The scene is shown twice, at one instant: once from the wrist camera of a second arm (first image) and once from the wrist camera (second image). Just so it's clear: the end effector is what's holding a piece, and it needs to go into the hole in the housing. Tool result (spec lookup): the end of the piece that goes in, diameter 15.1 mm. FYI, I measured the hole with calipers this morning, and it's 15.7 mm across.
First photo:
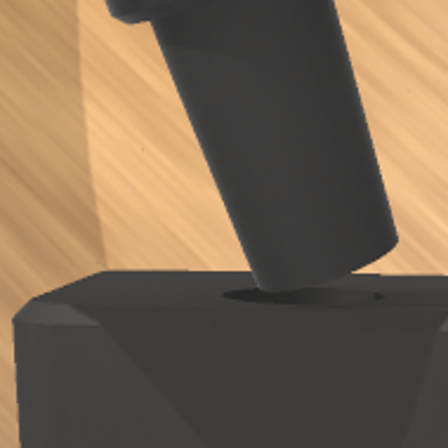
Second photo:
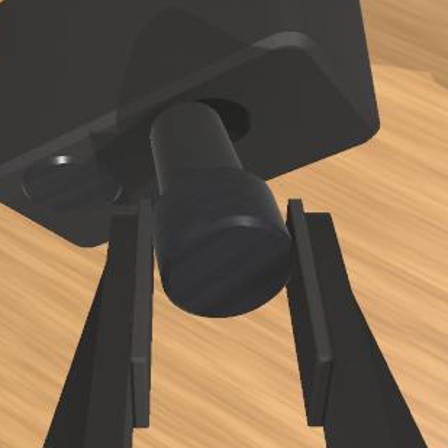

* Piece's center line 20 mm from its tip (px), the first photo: (252, 40)

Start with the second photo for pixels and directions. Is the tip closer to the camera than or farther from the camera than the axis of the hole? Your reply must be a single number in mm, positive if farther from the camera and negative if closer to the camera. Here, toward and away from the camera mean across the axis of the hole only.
-2.3

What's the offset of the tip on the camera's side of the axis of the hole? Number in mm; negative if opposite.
2.3

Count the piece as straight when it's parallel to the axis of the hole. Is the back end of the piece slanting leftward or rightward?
It slants rightward.

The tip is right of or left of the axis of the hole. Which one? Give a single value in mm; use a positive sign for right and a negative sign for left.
-4.5
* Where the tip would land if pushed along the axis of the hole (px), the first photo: (327, 300)
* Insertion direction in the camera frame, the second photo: [-0.04, -0.89, 0.46]
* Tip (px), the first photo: (327, 260)
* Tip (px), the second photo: (186, 133)
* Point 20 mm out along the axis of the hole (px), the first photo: (303, 73)
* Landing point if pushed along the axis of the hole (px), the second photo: (186, 117)
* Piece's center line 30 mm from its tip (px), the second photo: (219, 237)
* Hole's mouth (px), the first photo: (303, 295)
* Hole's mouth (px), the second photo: (210, 124)
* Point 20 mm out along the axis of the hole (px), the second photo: (215, 214)
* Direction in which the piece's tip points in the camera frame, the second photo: [-0.18, -0.67, 0.72]

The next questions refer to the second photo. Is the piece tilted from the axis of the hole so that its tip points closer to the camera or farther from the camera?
Farther

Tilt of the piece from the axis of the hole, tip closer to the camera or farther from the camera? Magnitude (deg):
Farther, 20 degrees

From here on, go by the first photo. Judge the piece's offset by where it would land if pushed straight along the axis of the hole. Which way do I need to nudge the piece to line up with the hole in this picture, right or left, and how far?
Left, 2.2 mm
